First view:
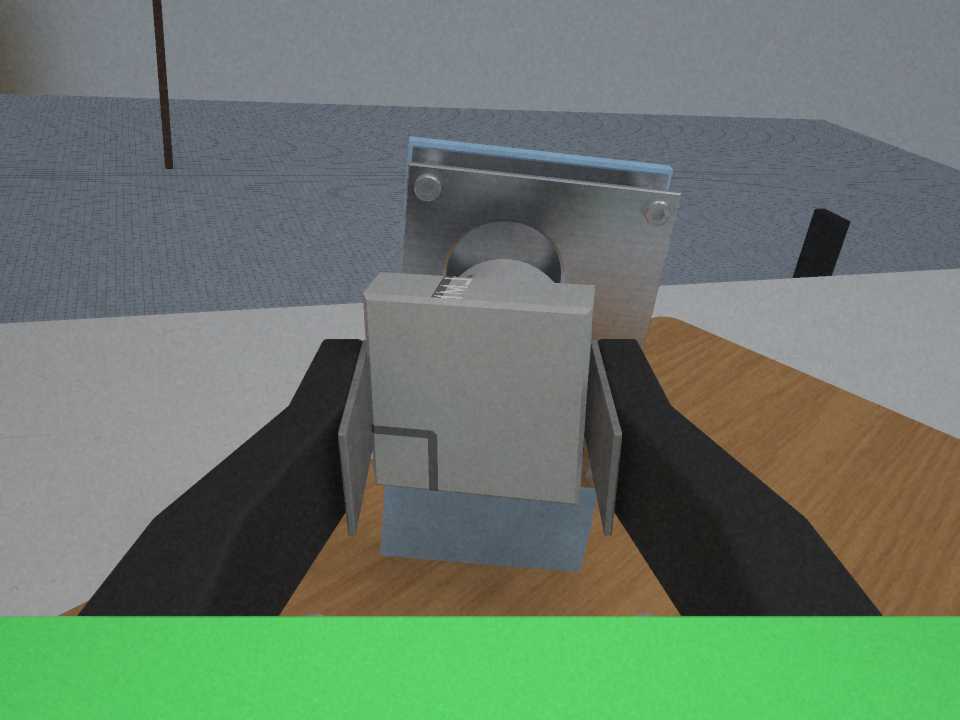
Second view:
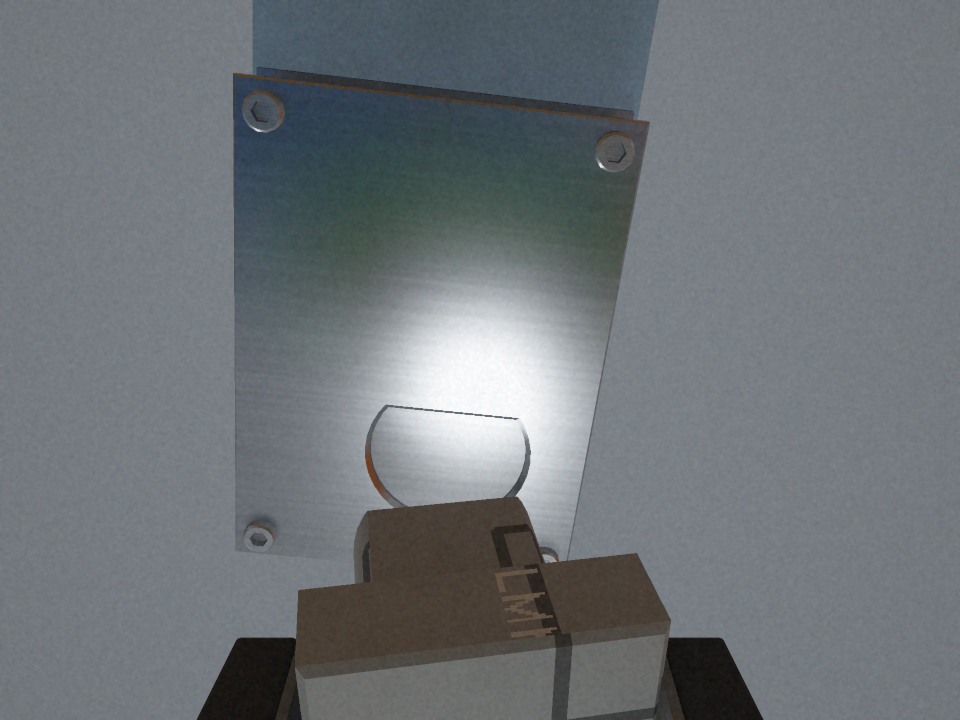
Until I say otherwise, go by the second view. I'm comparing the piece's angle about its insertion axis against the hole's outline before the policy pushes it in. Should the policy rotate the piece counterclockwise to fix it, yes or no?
No.
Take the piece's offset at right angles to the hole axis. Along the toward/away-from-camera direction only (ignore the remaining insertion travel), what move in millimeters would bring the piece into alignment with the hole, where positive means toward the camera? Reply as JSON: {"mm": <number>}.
{"mm": 1.2}
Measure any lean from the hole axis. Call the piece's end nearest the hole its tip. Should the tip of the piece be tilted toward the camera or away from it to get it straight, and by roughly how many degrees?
Away from the camera, 3°
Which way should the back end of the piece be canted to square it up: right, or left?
It should be canted left.
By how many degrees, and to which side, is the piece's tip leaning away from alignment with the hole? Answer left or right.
10 degrees, left
